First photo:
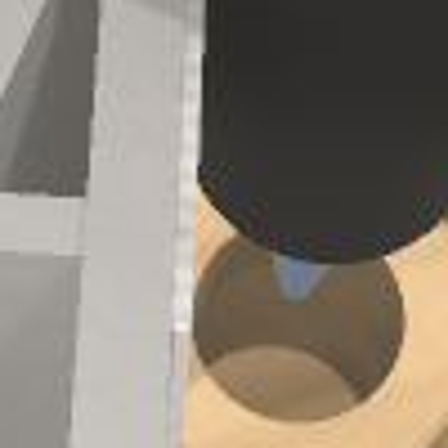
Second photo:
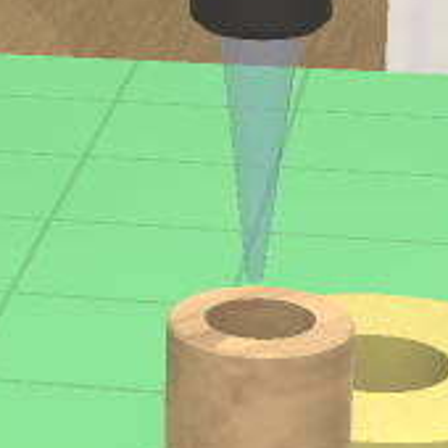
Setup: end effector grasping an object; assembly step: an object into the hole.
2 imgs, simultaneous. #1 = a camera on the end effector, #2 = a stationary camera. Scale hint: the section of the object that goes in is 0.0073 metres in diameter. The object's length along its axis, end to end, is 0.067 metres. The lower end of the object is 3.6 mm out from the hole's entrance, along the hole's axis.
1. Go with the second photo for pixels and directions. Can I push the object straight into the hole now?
Yes. It's lined up and straight, so push it straight in.
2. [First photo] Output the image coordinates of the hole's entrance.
x=298, y=318
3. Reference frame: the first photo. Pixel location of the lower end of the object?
x=295, y=284
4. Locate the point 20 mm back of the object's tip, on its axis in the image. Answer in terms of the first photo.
x=323, y=158
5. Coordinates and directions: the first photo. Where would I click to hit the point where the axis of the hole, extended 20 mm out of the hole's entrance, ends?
x=326, y=199
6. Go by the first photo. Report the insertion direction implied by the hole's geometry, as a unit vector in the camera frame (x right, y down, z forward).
[-0.08, 0.34, 0.94]
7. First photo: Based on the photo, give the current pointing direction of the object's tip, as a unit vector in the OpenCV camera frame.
[-0.08, 0.34, 0.94]
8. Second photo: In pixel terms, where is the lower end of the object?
x=254, y=280
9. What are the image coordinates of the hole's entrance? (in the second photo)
x=260, y=318
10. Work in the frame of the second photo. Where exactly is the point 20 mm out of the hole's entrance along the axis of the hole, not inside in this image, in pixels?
x=265, y=113
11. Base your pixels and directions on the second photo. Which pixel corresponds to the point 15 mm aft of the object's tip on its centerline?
x=258, y=126
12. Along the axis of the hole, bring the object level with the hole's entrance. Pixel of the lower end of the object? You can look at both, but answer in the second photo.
x=253, y=316
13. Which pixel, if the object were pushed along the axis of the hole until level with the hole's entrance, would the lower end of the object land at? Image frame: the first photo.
x=291, y=304
